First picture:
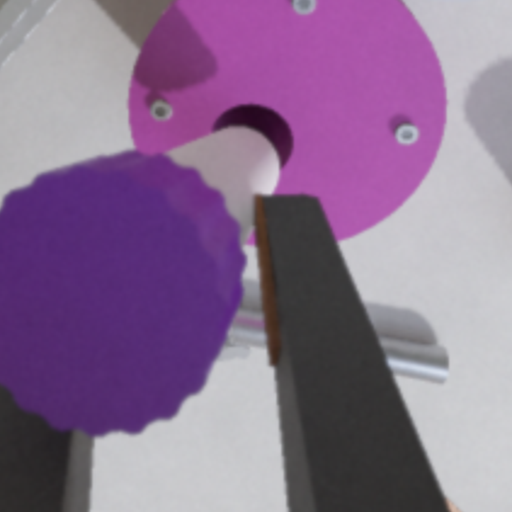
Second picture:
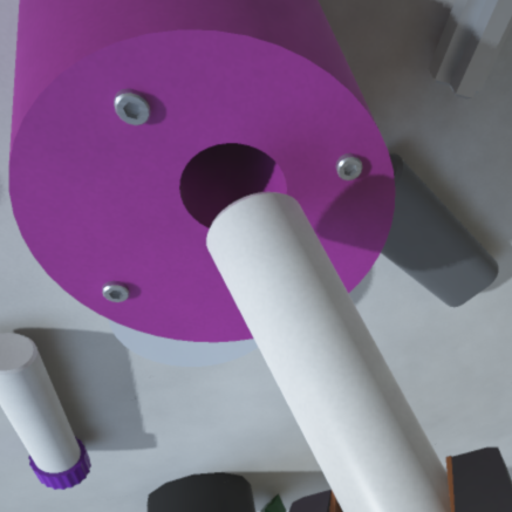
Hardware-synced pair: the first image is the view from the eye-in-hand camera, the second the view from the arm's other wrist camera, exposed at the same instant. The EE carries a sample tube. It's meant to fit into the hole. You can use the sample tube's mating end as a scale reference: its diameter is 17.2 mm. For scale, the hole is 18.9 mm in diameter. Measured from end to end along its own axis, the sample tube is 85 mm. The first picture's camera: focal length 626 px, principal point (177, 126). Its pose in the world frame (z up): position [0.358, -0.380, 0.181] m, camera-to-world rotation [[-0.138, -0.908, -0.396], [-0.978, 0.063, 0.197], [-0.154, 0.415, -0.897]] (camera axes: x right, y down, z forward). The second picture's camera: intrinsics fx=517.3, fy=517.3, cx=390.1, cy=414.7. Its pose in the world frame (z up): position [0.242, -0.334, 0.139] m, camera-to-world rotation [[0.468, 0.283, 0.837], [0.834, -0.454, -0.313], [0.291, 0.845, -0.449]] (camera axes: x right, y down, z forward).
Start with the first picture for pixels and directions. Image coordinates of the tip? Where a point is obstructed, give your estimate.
(238, 167)
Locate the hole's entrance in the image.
(250, 142)
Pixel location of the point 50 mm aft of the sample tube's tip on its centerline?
(186, 214)
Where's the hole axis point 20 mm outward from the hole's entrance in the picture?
(246, 187)
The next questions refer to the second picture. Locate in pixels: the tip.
(252, 224)
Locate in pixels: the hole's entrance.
(235, 192)
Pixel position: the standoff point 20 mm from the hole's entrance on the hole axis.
(254, 271)
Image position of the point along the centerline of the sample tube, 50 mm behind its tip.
(391, 484)
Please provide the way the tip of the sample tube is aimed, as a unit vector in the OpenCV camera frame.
[-0.47, -0.87, 0.13]
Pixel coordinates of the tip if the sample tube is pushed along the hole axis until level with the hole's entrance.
(242, 183)
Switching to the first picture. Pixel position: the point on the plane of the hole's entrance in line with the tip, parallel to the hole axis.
(241, 144)
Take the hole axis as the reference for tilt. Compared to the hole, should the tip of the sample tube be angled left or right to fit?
Left.
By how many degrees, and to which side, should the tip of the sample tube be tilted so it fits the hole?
6° to the left
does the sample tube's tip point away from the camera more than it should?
yes
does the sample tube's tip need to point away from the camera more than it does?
no
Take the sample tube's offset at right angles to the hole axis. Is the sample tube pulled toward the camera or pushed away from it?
pushed
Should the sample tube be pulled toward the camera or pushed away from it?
pulled
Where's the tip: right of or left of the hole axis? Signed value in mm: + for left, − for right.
2.1
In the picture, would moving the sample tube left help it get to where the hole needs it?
No
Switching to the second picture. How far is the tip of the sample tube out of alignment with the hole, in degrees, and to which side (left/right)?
13 degrees, left
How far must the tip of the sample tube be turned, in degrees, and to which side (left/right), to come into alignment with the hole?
13 degrees, right
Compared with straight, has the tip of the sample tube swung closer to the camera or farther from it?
closer
